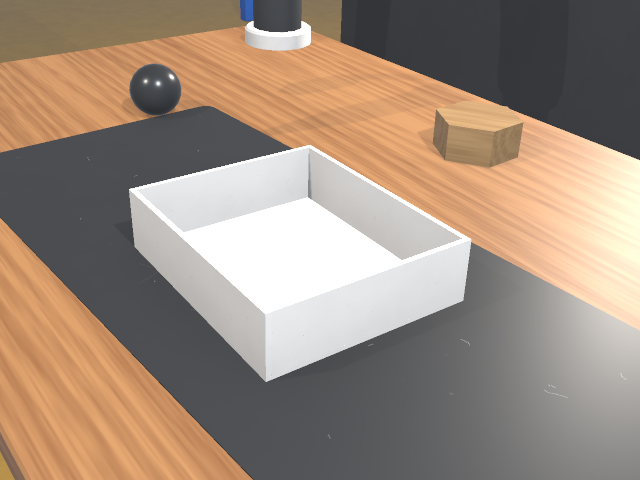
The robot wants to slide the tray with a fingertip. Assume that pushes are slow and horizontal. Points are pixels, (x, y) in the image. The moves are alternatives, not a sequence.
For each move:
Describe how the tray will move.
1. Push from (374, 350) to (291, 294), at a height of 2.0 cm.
It slides, and turns clockwise by about 10° (seen from above).
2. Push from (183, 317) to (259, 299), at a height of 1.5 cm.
It slides, and turns counterclockwise by about 10° (seen from above).
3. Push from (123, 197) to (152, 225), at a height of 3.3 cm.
It slides, and turns counterclockwise by about 10° (seen from above).
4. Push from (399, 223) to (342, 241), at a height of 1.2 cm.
It slides along with almost no turn.
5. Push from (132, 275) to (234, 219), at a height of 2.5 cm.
It slides, and turns clockwise by about 25° (seen from above).
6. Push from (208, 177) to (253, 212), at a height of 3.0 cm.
It slides along with almost no turn.
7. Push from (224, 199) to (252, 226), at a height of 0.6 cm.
It slides along with almost no turn.
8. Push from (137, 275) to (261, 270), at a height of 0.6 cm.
It slides along with almost no turn.
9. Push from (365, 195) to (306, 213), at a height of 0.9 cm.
It slides, and turns counterclockwise by about 10° (seen from above).
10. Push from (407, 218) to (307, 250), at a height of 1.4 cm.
It slides along with almost no turn.
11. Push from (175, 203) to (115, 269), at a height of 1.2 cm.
It slides, and turns counterclockwise by about 20° (seen from above).
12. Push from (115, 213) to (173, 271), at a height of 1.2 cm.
It slides, and turns counterclockwise by about 20° (seen from above).
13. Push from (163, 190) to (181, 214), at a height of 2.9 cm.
It slides, and turns counterclockwise by about 10° (seen from above).
